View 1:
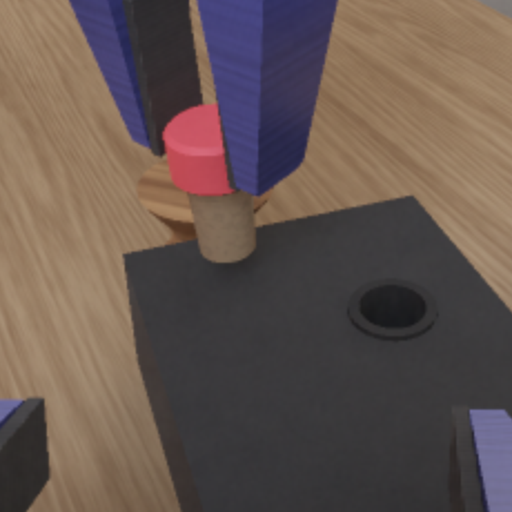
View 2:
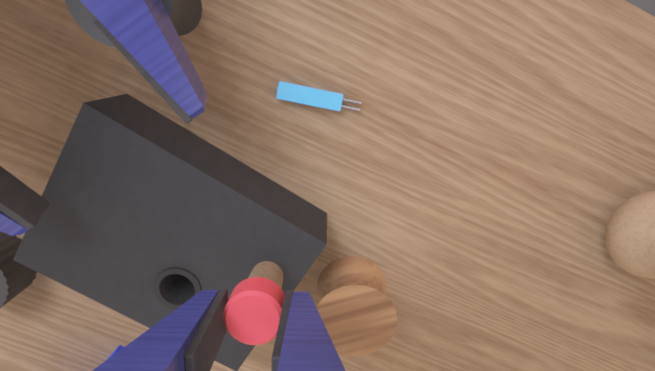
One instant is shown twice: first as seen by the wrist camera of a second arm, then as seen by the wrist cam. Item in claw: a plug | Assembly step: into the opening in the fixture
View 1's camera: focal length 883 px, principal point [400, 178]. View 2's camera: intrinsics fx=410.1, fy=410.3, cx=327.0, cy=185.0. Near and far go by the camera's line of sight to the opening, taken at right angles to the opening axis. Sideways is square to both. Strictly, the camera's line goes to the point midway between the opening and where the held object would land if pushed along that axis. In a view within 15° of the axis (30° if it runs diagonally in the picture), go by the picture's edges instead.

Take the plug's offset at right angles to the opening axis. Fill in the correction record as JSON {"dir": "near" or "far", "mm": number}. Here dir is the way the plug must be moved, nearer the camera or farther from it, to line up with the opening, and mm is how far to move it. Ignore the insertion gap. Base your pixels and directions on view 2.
{"dir": "far", "mm": 21.9}

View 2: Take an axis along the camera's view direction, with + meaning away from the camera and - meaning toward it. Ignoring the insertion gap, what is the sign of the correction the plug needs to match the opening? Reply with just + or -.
+

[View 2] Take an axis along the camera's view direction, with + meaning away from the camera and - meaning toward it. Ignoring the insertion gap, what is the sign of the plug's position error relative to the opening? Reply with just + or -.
-

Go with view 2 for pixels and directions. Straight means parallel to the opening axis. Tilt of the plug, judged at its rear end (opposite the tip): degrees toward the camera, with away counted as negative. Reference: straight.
5°

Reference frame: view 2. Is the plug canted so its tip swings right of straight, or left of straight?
Right

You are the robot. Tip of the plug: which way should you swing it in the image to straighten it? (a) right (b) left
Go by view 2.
b

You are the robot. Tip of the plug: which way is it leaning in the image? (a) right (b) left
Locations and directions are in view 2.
a

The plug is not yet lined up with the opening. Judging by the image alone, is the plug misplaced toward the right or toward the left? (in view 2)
Toward the right

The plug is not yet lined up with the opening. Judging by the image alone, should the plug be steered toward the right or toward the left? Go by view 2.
Toward the left
